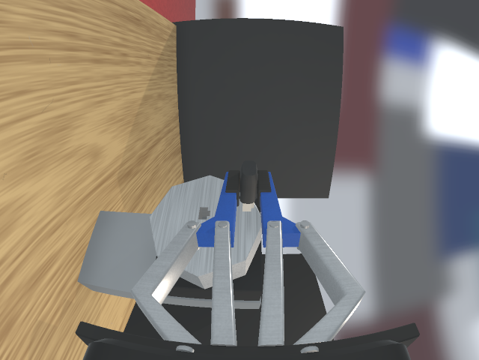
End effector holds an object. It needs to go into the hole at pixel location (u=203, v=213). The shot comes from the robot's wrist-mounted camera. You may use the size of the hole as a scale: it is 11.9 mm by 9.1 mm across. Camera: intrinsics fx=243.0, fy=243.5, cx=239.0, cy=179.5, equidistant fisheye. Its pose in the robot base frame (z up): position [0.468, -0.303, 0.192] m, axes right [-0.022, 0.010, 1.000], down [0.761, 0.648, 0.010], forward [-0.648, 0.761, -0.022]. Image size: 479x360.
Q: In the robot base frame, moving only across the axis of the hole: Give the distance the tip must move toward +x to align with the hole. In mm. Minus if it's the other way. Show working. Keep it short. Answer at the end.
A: Move to the right ≈ -35.4 mm, along [-0.15, 0.00, 0.99]
Move further from the camera ≈ 3.9 mm, along [-0.99, 0.00, -0.15]
x: -35.4 × -0.15 + 3.9 × -0.99 = 1.4 mm
So: 1.4

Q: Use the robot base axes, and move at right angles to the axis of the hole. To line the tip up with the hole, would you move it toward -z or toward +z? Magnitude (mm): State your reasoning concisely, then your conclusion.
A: Move to the right ≈ -35.4 mm, along [-0.15, 0.00, 0.99]
Move further from the camera ≈ 3.9 mm, along [-0.99, 0.00, -0.15]
z: -35.4 × 0.99 + 3.9 × -0.15 = -35.6 mm
So: 35.6 mm -z

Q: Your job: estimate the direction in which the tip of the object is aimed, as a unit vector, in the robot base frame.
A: [-0.04, 1.00, -0.02]

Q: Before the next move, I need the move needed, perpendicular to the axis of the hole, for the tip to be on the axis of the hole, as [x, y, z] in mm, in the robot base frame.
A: [1.4, 0.0, -35.6]

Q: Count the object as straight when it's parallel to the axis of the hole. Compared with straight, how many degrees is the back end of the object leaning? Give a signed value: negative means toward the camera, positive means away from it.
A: -3°

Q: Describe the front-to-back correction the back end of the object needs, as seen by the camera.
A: Leaning away from the camera
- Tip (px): (246, 205)
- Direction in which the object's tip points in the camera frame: [-0.01, 0.61, 0.79]
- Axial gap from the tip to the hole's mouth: 10.5 mm
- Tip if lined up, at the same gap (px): (201, 206)
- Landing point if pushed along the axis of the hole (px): (246, 212)
